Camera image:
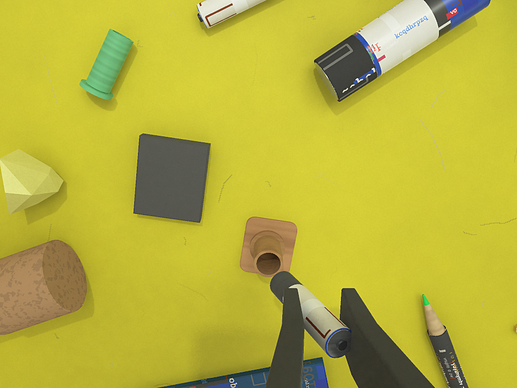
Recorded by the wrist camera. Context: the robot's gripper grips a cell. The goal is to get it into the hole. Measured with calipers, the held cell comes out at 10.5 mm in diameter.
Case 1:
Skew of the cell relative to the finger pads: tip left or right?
Left
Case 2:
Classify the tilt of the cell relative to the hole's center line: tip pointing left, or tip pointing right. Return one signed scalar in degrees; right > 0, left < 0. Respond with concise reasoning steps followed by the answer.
Tip at (281, 282)
30 mm back along its center line: (318, 320)
If it were straight, that would be at (287, 325)
The difference has a component of 31.8 px right
At about 2.98 px/mm, that's 31.8 / 2.98 = 10.7 mm
Its rear end leans asin(10.7 / 30) = 21° that way, so its tip points left
Final answer: -21
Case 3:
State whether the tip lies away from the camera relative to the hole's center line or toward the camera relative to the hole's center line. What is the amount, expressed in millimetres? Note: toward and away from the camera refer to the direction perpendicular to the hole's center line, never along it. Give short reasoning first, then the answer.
Tip at (281, 282), hole at (268, 263)
Gap along the axis ≈ 24.6 mm
Pushed straight in, it lands at (278, 257)
Its miss has a component of 5.5 px toward the camera
Scale that way ≈ 2.02 px/mm
Offset = 5.5 / 2.02 = 2.7 mm
Final answer: Toward, 2.7 mm
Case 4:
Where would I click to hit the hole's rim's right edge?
(280, 262)
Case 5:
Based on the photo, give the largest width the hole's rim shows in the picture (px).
24 px
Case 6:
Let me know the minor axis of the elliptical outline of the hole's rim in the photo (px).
22 px
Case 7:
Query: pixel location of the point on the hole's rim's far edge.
(269, 274)
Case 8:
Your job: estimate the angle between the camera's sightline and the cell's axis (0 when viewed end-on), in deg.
36°
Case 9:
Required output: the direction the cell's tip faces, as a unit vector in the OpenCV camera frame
[-0.36, -0.25, 0.90]
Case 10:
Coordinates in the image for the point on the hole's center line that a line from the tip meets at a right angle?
(270, 290)
